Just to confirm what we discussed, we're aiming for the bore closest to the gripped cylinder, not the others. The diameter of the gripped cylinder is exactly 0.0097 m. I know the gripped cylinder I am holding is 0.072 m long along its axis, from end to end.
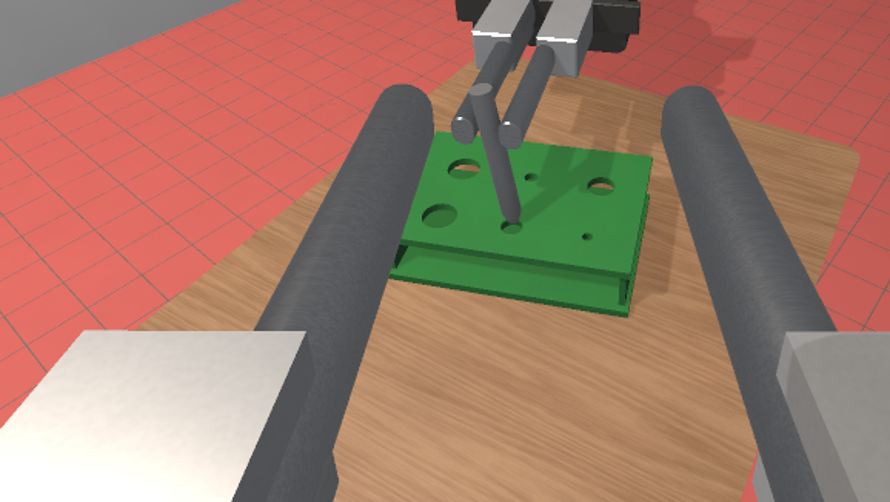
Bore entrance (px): [512, 226]
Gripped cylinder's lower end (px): [513, 219]
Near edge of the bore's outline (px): [512, 233]
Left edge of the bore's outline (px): [501, 227]
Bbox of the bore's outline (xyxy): [501, 218, 522, 233]
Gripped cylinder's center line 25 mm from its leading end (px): [503, 178]
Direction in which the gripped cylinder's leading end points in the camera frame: [0.16, 0.79, 0.59]
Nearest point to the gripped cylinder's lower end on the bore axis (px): [511, 223]
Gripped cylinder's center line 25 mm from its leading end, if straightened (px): [510, 179]
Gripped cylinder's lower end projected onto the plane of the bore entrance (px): [514, 222]

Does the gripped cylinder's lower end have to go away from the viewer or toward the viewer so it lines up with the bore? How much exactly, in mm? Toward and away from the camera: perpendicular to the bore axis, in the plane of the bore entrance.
3 mm toward

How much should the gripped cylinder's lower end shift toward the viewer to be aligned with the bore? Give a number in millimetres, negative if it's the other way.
3

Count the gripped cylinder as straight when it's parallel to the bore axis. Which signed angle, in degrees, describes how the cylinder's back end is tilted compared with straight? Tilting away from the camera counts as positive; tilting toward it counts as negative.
+2.7°

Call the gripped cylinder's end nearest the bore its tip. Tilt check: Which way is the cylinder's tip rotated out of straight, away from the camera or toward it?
The tip is rotated 2.7° toward the camera.

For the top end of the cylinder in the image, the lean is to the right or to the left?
left

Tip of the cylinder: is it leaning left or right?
Right.

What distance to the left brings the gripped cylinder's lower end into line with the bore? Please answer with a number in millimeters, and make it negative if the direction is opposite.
1
